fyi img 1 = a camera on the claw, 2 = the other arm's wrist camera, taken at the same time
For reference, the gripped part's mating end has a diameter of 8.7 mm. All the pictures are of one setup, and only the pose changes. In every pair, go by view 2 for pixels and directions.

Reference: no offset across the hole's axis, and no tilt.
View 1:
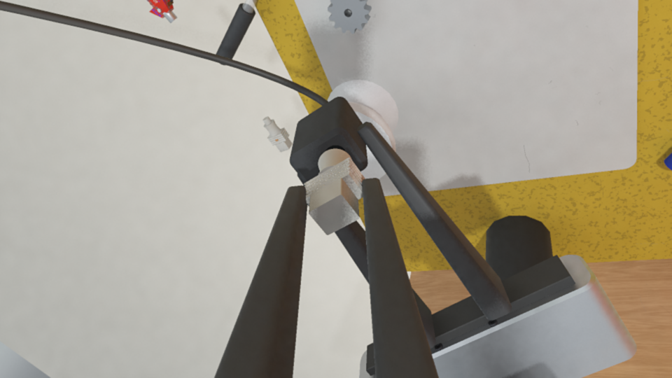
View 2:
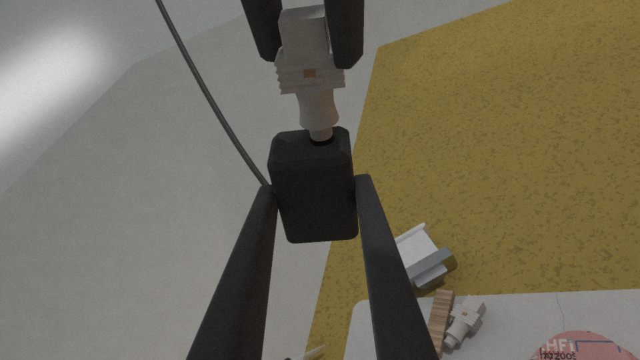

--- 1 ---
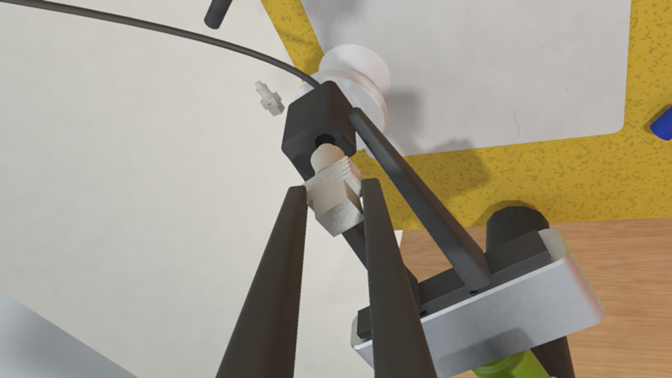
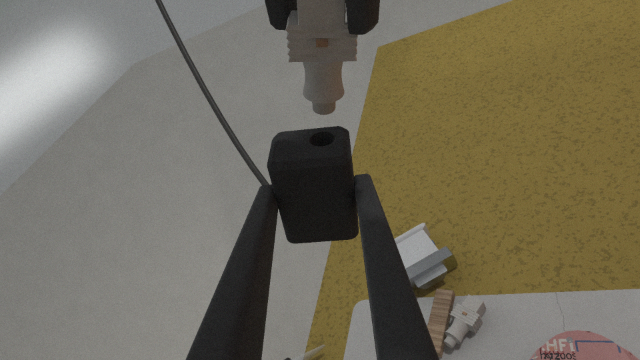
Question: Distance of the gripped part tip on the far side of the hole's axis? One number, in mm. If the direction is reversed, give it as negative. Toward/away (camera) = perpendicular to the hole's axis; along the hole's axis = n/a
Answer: +2.0
